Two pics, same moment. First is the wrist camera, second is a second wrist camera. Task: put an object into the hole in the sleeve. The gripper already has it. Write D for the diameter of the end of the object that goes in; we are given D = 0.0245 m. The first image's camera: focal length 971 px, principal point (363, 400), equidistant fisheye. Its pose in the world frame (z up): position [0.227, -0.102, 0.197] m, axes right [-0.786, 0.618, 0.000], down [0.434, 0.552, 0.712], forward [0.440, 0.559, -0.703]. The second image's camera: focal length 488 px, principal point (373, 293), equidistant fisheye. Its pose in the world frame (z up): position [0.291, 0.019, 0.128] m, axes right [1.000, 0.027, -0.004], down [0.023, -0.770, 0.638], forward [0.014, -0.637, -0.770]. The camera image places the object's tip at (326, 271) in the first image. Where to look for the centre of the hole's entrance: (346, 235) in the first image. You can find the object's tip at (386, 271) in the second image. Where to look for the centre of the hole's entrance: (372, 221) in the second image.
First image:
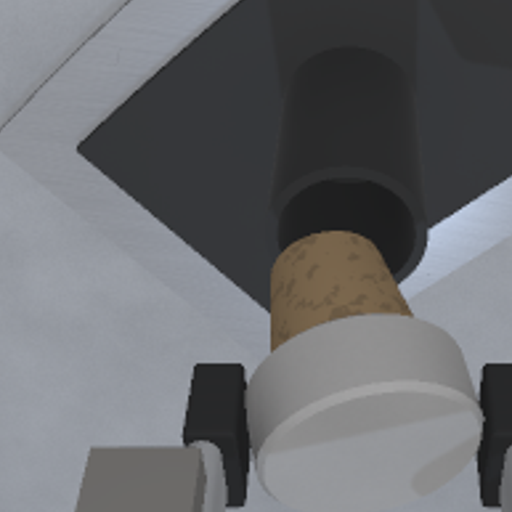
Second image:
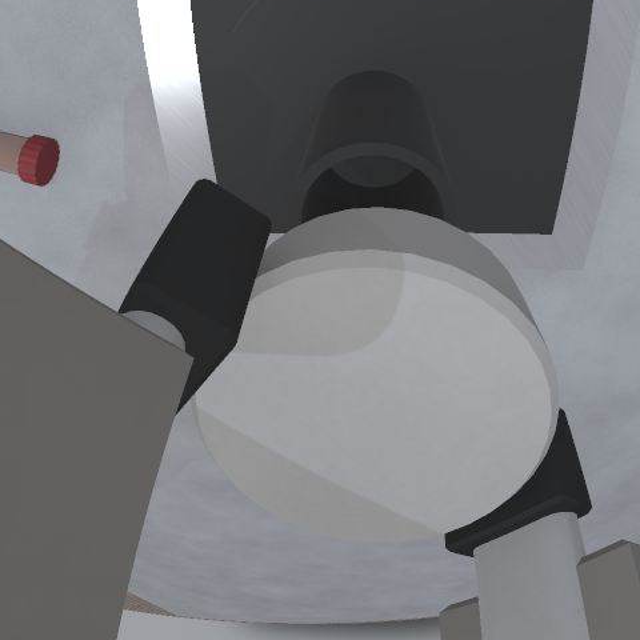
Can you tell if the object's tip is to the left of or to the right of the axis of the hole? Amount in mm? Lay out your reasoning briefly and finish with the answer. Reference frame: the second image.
Leading end at (386, 271), hole at (372, 221)
Gap along the axis ≈ 11.2 mm
Pushed straight in, it lands at (385, 233)
Its miss has a component of 12.1 px to the right
Scale that way ≈ 5.77 px/mm
Offset = 12.1 / 5.77 = 2.1 mm
So: 2.1 mm right

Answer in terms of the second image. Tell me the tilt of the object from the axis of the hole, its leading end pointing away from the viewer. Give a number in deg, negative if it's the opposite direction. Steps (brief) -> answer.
If it were straight, the object would be seen about 37° from end-on
It's seen about 23° from end-on
Its rear end leans 37 - 23 = 14° toward the viewer, so its leading end points away from the viewer
So: 14

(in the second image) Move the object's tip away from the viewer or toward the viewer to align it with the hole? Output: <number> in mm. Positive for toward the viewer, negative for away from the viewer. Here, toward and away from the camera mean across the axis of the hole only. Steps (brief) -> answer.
The second image: leading end at (386, 271), hole at (372, 221)
The first image: leading end at (326, 271), hole at (346, 235)
Let g be the gap along the axis, d the offset away from the second image's camera, and s the offset to the right in the second image
s ≈ 2.1 mm
In the second image it looks 7.9 mm out along the axis: 0.52 g + 0.86 d - 0.02 s = 7.9
In the first image it looks 6.1 mm out along the axis: 0.58 g - 0.6 d + 0.55 s = 6.1
Solving: g = 11.1 mm, d = 2.5 mm
So: 2.5

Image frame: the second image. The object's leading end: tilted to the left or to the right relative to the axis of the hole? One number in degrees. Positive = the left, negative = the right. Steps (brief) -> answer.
Leading end at (386, 271)
30 mm back along its center line: (375, 385)
If it were straight, that would be at (390, 434)
The difference has a component of 14.7 px to the left
At about 9.35 px/mm, that's 14.7 / 9.35 = 1.6 mm
Its rear end leans asin(1.6 / 30) = 3° that way, so its leading end points to the right
So: -3
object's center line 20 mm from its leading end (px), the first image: (349, 363)
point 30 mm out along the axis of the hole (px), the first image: (344, 349)
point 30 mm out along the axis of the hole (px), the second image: (371, 347)
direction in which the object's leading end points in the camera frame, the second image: [0.06, -0.42, 0.90]
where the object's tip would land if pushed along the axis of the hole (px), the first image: (328, 233)

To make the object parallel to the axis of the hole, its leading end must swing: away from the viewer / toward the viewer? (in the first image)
away

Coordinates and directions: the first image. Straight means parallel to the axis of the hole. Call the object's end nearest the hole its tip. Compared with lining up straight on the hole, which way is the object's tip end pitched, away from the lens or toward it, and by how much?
Toward the lens, 9°
